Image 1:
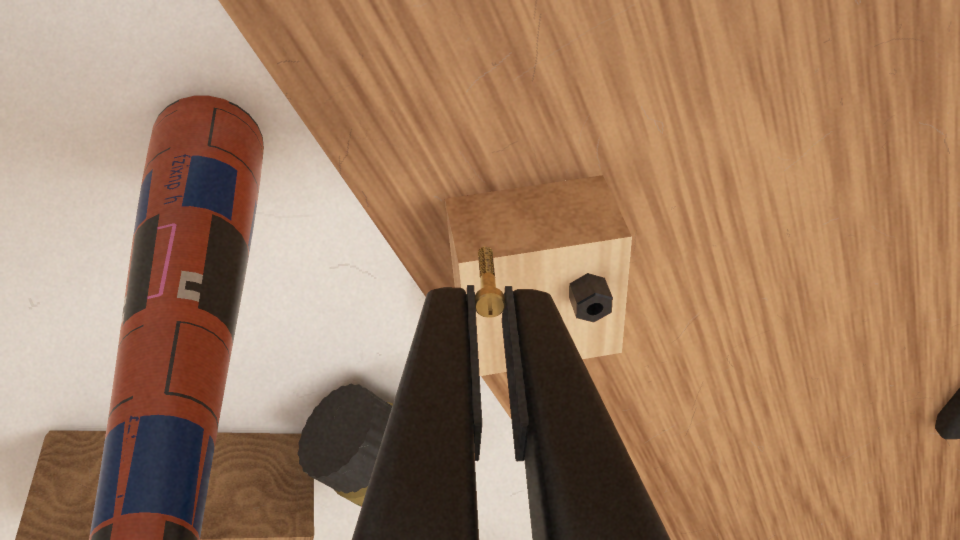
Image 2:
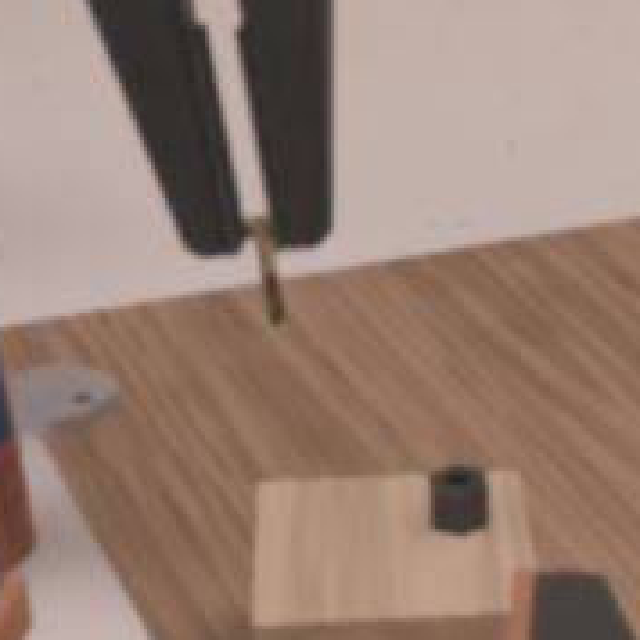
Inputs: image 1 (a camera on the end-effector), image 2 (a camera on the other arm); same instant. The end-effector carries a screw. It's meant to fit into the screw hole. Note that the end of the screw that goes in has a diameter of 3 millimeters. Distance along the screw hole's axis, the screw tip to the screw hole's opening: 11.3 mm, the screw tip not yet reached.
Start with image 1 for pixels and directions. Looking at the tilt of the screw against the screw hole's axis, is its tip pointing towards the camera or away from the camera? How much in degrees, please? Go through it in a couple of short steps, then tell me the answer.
If it were straight, the screw would be seen about 42° from end-on
It's seen about 34° from end-on
Its back end leans 42 - 34 = 8° towards the camera, so its tip points away from the camera
Final answer: 8° away
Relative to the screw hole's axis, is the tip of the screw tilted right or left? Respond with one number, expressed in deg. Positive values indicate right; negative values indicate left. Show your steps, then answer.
Tip at (485,252)
10 mm back along its center line: (487,281)
If it were straight, that would be at (493,286)
The difference has a component of 4.2 px left
At about 5.24 px/mm, that's 4.2 / 5.24 = 0.8 mm
Its back end leans asin(0.8 / 10) = 5° that way, so its tip points right
Final answer: 5
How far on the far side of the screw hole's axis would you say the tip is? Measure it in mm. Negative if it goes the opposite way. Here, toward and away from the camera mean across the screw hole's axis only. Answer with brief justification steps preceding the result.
Image 1: tip at (485,252), screw hole at (594,309)
Image 2: tip at (278,323), screw hole at (458,478)
Let g be the gap along the axis, d the offset away from image 1's camera, and s the offset to the right in image 1
s ≈ -18.9 mm
In image 1 it looks -18.2 mm out along the axis: 0.74 g + 0.67 d + 0.04 s = -18.2
In image 2 it looks 25.8 mm out along the axis: 0.87 g - 0.48 d + 0.13 s = 25.8
Solving: g = 11.3 mm, d = -38.5 mm
Final answer: -38.5
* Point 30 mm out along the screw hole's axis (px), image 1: (631,406)
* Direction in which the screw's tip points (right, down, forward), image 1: [-0.04, -0.58, 0.81]
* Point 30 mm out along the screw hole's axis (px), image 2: (454,301)
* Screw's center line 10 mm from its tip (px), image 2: (267,265)
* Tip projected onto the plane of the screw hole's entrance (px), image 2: (283,385)
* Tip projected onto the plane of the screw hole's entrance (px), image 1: (476,217)
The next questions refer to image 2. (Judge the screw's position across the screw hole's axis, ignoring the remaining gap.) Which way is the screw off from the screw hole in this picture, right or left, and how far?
Left, 26.9 mm
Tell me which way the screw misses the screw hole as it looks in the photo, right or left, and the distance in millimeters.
Left, 26.9 millimeters
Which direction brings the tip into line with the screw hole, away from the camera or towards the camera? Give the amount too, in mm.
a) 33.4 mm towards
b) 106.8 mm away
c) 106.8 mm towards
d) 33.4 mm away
a
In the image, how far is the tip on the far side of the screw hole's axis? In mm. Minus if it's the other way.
33.4
